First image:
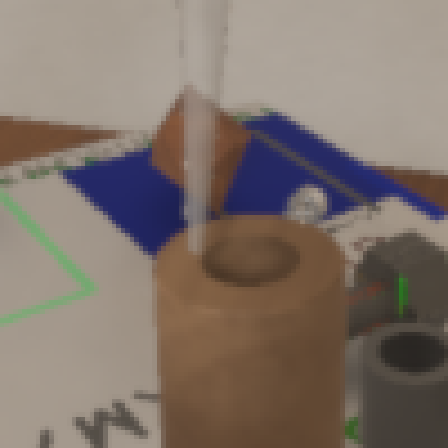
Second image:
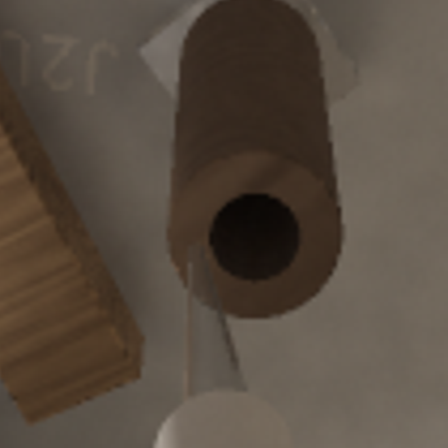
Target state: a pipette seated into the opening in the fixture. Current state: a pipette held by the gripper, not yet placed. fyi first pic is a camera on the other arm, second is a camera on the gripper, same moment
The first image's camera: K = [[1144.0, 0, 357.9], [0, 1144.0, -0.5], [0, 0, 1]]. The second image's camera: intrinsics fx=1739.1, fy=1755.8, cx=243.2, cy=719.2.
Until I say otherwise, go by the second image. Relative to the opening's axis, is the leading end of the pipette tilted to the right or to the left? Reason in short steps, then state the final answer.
Leading end at (196, 249)
50 mm back along its center line: (220, 430)
If it were straight, that would be at (188, 430)
The difference has a component of 32.0 px to the right
At about 9.03 px/mm, that's 32.0 / 9.03 = 3.5 mm
Its tail end leans asin(3.5 / 50) = 4° that way, so its leading end points to the left
Answer: left

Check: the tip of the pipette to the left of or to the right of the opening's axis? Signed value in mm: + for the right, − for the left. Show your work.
Leading end at (196, 249), opening at (255, 237)
Gap along the axis ≈ 4.4 mm
Pushed straight in, it lands at (196, 236)
Its miss has a component of 58.4 px to the left
Scale that way ≈ 7.38 px/mm
Offset = 58.4 / 7.38 = 7.9 mm
Answer: -7.9

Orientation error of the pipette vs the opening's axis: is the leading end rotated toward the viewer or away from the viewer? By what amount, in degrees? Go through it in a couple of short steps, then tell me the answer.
Leading end at (196, 249)
50 mm back along its center line: (220, 430)
If it were straight, that would be at (188, 430)
The difference has a component of 0.3 px away from the viewer
At about 8.15 px/mm, that's 0.3 / 8.15 = 0.0 mm
Its tail end leans asin(0.0 / 50) = 0° that way
Answer: 0°
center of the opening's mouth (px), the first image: (250, 259)
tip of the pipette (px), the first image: (196, 249)
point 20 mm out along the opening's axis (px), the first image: (248, 110)
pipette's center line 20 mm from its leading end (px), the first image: (201, 89)
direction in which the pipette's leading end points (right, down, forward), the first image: [-0.07, 0.96, 0.26]
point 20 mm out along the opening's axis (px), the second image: (256, 300)
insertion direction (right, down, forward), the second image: [-0.01, -0.61, 0.79]
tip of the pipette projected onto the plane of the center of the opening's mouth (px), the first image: (197, 281)
